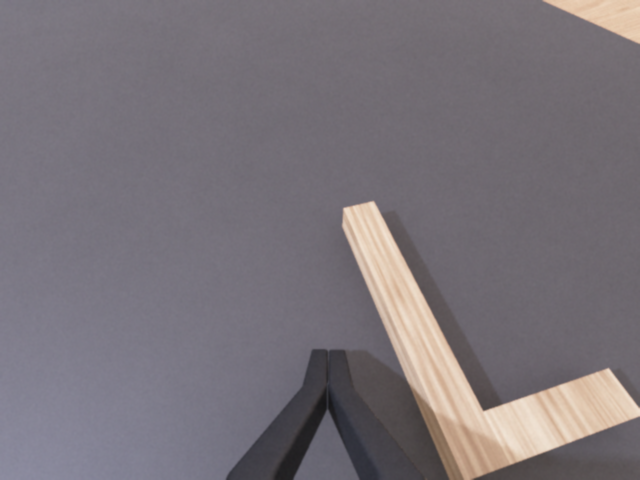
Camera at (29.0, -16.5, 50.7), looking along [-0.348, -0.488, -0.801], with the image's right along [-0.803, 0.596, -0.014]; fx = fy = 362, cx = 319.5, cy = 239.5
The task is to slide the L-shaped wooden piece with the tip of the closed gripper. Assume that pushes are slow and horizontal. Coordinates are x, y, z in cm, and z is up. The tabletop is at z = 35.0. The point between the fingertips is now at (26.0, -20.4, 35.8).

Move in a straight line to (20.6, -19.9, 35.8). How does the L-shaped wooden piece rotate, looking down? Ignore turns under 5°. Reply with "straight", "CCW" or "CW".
CW

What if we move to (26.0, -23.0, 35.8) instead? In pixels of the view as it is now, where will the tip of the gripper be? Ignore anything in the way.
(292, 314)

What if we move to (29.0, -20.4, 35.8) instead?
(265, 408)

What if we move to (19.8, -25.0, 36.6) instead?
(368, 212)
